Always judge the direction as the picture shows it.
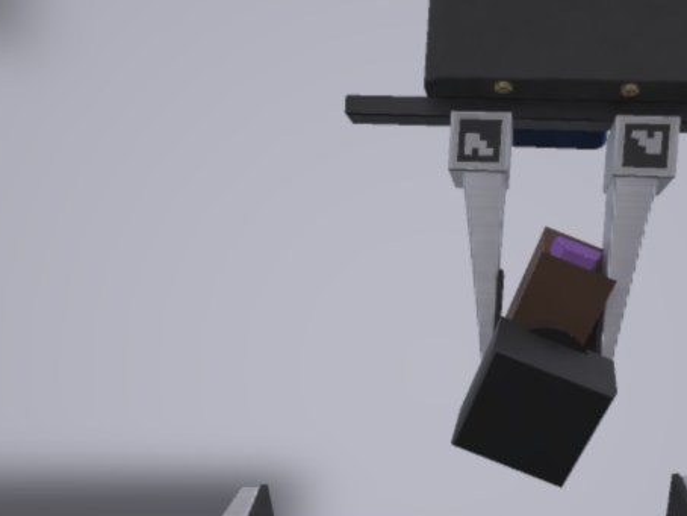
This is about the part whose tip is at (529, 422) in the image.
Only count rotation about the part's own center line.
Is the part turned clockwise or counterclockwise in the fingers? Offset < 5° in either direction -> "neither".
Clockwise
